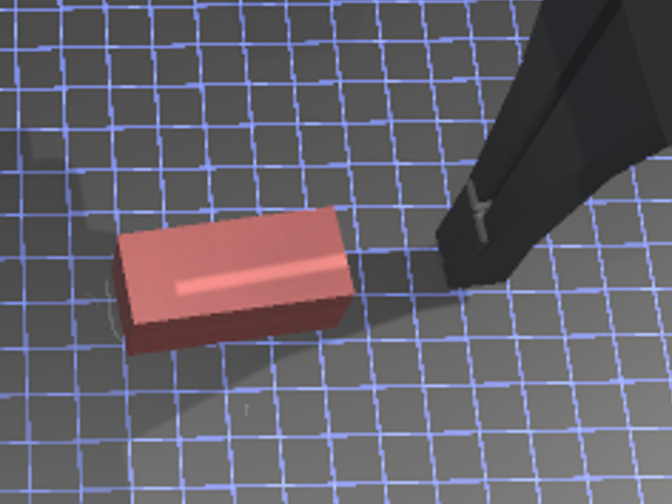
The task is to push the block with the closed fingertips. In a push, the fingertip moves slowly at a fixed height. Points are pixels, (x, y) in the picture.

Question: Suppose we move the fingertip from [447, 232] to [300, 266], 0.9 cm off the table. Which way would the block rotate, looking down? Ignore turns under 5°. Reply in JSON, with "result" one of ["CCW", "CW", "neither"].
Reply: {"result": "neither"}

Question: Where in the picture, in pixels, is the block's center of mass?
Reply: [229, 282]
